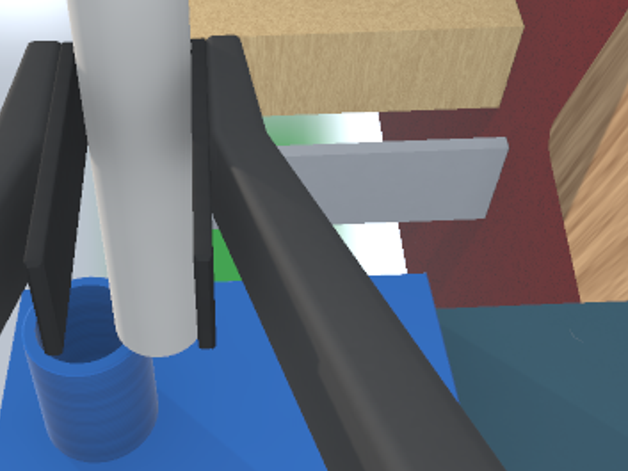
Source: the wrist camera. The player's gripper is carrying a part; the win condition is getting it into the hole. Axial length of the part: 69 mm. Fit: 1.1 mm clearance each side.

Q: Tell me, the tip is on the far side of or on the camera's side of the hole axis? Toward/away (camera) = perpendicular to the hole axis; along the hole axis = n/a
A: camera's side
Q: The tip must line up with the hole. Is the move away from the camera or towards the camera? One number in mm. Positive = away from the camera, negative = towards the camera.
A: 7
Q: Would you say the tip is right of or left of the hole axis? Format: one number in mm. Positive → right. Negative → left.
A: 11
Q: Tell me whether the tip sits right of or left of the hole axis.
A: right
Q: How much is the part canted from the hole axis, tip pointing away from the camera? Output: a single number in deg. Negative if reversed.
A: 1
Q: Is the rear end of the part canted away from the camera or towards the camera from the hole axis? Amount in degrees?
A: towards, 1 deg
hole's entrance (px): (84, 322)
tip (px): (159, 320)
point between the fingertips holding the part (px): (138, 84)
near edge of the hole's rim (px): (89, 362)
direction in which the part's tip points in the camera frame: [0.01, 0.76, 0.65]
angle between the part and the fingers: 90 deg
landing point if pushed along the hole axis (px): (162, 342)
